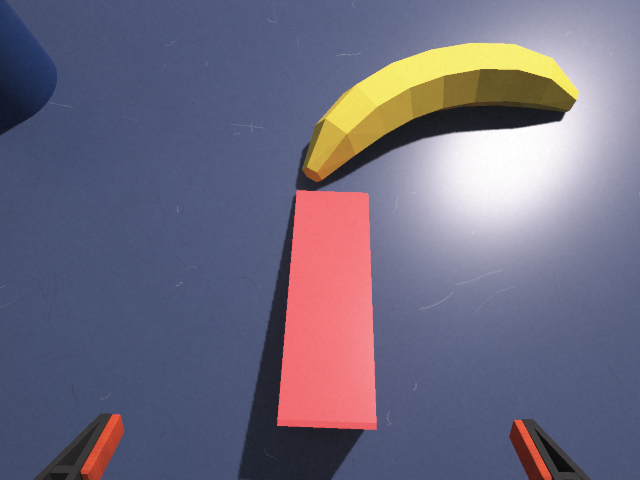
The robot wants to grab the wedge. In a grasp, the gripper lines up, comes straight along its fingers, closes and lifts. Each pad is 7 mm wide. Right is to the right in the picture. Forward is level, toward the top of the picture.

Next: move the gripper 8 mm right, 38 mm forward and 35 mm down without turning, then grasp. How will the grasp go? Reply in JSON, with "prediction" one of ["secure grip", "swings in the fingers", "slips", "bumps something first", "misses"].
{"prediction": "secure grip"}

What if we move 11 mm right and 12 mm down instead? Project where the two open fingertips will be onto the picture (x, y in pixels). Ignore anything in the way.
(173, 420) and (528, 425)

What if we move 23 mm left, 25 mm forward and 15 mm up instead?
(26, 323) and (434, 329)
